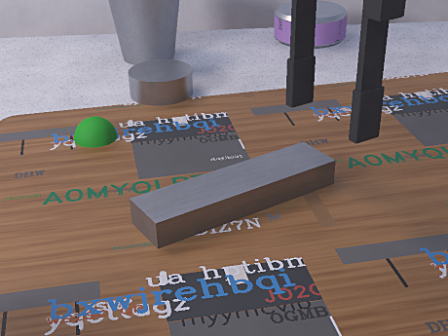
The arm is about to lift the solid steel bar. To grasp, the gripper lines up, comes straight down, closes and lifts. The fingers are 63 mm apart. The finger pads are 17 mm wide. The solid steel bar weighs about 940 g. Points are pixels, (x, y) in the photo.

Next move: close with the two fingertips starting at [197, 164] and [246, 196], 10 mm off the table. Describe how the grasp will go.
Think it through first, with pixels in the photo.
Way in: a finger hits the solid steel bar at [236, 189].
Answer: A finger hits the solid steel bar on the way in.
